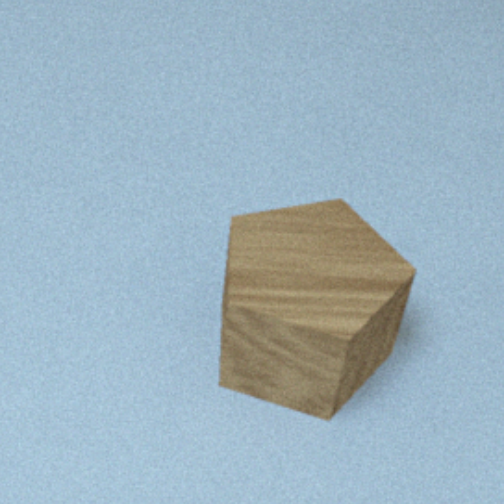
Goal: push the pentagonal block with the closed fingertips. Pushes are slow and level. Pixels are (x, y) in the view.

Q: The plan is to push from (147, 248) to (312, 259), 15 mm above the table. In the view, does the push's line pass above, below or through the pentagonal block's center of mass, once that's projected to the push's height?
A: Above it

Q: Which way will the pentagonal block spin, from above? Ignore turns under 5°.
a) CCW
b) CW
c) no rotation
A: b
